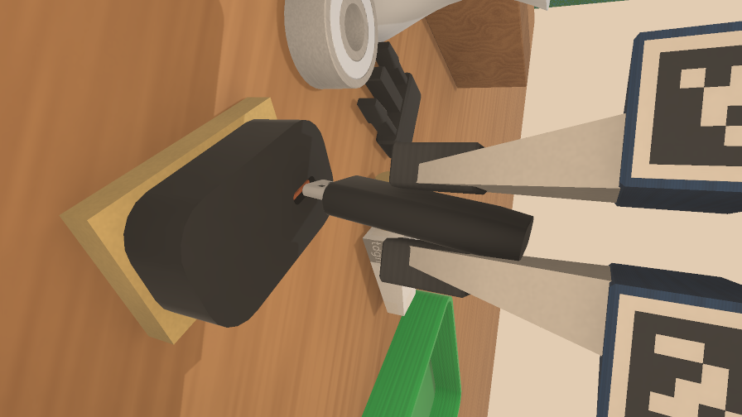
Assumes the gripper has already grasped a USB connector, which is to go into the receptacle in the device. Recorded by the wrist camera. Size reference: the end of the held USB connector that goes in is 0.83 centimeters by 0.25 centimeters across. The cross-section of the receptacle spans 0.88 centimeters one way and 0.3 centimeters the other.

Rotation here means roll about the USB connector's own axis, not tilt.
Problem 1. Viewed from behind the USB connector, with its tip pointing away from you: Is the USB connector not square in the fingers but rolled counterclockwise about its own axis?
Yes
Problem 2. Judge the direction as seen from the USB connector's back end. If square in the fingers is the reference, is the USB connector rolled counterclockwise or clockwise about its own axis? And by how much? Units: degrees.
16 degrees counterclockwise
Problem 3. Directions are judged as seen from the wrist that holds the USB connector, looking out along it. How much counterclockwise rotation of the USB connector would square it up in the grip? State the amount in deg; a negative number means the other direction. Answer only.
-16
